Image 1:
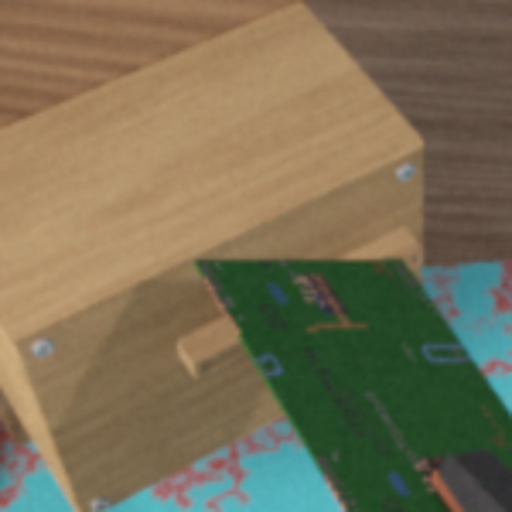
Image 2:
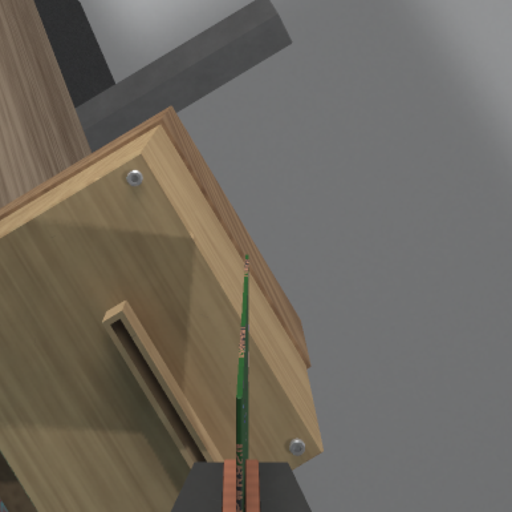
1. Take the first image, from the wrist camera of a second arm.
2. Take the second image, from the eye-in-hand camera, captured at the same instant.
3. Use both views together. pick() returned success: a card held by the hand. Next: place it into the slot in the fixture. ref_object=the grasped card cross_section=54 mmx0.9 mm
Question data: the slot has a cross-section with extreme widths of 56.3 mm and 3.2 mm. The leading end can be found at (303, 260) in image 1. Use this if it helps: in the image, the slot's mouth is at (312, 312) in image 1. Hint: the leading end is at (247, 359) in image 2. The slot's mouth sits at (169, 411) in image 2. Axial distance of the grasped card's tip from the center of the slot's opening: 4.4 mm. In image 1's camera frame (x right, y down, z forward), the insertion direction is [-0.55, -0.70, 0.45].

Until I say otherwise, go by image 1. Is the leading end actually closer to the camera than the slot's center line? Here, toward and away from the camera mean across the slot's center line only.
yes
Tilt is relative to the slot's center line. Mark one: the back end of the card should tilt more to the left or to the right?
right
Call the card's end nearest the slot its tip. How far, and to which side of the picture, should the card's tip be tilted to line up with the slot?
4° to the left
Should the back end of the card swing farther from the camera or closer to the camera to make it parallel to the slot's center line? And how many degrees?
farther, 1°
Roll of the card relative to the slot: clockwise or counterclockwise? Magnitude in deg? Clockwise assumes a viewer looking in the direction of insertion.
clockwise, 31°
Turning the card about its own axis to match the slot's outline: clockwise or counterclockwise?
counterclockwise
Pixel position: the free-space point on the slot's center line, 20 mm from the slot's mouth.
(358, 374)
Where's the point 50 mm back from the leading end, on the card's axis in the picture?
(421, 438)
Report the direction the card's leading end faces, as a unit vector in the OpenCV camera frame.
[-0.50, -0.73, 0.48]
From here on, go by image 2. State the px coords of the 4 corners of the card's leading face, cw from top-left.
(245, 259), (248, 259), (248, 459), (245, 459)
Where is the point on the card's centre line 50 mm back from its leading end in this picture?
(243, 457)
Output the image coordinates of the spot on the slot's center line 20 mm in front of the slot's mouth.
(162, 453)
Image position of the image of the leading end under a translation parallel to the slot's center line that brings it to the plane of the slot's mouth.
(246, 351)
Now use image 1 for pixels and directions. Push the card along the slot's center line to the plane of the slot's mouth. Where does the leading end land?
(293, 246)
